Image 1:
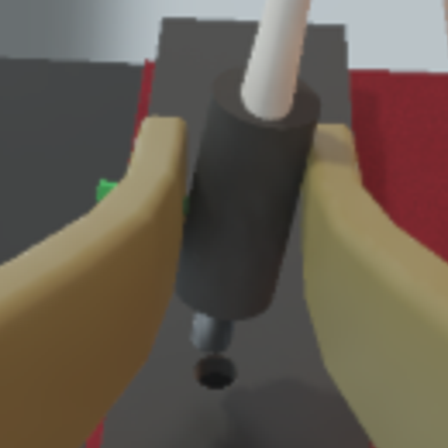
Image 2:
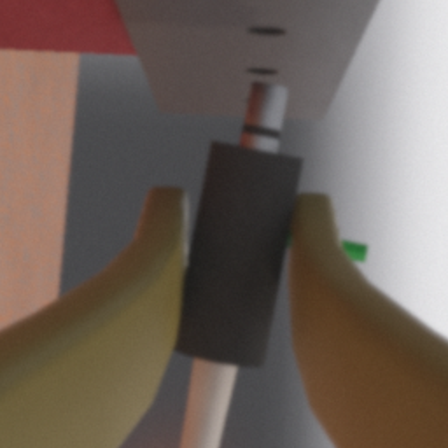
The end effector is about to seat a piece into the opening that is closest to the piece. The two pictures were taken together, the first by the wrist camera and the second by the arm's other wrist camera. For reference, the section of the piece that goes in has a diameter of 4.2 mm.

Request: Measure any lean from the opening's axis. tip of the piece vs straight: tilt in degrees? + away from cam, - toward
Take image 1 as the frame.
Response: -7°
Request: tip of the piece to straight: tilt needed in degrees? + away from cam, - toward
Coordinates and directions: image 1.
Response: +7°
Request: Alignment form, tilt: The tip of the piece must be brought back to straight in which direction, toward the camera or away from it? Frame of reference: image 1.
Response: The tip must be brought back 7° away from the camera.
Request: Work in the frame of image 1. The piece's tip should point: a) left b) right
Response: b
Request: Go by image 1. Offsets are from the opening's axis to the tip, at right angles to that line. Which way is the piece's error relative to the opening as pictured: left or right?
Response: Left
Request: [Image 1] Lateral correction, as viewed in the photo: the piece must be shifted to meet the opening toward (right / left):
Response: Right
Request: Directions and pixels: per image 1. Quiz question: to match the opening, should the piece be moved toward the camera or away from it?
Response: Away from it
